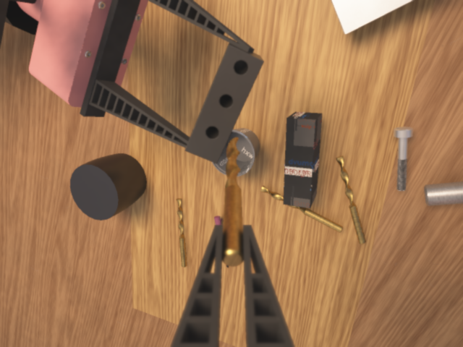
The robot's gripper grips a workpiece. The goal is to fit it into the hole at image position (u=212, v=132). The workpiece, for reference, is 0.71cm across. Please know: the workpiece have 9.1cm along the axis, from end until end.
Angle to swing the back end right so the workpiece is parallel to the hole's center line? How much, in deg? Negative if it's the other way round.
-0.5
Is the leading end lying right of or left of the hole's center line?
Right
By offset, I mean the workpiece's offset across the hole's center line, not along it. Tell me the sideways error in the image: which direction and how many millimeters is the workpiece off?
Right, 12.1 mm
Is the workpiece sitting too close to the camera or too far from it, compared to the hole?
Too close
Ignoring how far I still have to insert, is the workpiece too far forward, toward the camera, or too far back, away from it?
It's too far forward.
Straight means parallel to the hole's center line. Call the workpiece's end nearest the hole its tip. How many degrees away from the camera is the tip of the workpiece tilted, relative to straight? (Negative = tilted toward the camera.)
-6.3°
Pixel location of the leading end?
(233, 141)
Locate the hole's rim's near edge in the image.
(212, 126)
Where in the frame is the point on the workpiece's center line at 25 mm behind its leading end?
(233, 163)
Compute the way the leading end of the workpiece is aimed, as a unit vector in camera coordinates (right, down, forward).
[0.00, -0.49, 0.87]
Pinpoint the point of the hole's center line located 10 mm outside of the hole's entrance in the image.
(211, 138)
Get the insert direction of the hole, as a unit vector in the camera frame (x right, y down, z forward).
[0.00, -0.39, 0.92]
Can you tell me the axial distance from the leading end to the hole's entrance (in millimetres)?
16.7
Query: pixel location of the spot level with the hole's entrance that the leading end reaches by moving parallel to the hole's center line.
(233, 132)
